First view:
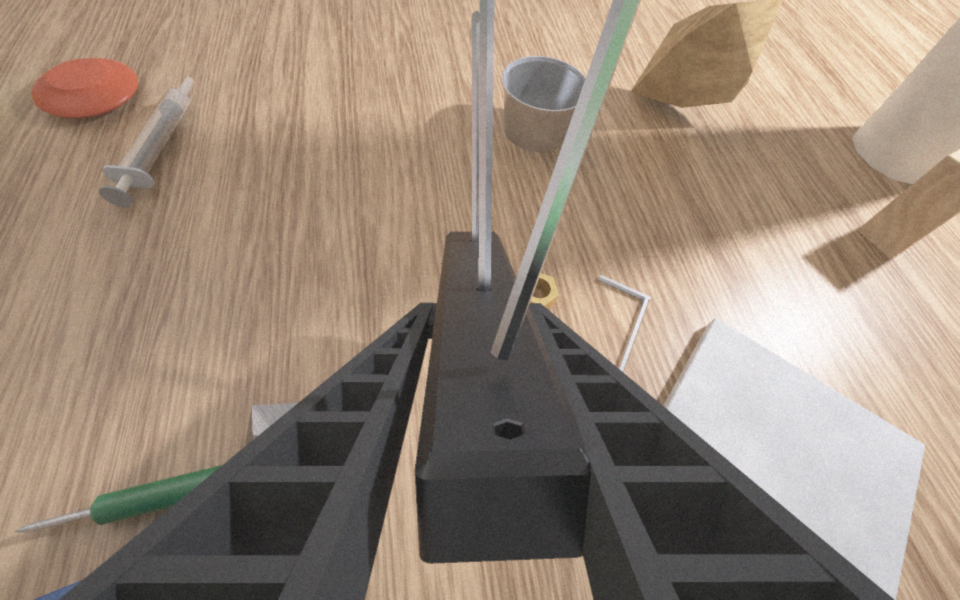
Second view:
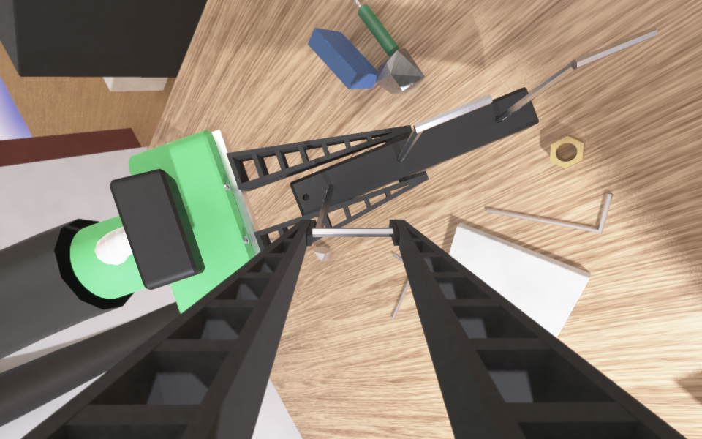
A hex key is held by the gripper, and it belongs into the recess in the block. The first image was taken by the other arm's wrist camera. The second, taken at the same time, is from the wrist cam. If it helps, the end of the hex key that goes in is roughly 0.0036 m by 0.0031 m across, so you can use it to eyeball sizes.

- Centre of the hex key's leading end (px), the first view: (499, 355)
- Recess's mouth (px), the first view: (508, 428)
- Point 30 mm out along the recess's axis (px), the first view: (515, 204)
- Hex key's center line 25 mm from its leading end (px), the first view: (550, 213)
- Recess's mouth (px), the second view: (305, 197)
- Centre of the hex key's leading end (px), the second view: (330, 186)
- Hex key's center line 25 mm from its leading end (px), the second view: (328, 196)
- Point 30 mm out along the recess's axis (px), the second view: (294, 194)
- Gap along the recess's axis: 3 mm
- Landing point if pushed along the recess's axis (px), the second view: (331, 187)
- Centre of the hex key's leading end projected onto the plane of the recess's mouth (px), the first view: (499, 370)

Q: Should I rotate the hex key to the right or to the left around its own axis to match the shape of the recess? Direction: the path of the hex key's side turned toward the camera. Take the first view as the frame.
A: Right

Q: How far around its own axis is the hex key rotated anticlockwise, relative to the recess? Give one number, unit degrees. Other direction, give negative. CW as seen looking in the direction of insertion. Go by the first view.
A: -22

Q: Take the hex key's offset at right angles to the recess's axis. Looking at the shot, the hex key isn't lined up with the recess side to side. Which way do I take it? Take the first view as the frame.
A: Right

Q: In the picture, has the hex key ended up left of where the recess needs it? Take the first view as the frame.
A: Yes

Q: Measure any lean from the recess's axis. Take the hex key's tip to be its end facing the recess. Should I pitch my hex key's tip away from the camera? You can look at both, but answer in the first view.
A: No.

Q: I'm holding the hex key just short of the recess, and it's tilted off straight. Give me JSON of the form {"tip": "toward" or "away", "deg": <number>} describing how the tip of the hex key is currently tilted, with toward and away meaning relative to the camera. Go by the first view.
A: {"tip": "away", "deg": 2}

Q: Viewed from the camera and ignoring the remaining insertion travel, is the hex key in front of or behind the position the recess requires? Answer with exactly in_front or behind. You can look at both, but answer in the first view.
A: behind

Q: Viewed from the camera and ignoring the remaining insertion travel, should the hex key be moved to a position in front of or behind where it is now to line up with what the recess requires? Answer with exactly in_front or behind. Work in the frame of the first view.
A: in_front

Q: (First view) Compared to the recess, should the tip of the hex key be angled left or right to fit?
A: Right.

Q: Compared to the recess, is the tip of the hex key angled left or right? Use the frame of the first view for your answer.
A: Left.

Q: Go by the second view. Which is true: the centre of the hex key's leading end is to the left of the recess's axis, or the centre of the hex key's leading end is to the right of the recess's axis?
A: Right

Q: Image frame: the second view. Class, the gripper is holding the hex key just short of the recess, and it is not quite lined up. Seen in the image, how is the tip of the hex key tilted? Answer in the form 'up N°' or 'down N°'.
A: up 16°

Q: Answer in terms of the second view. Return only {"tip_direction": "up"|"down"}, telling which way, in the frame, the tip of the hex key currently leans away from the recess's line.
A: {"tip_direction": "up"}
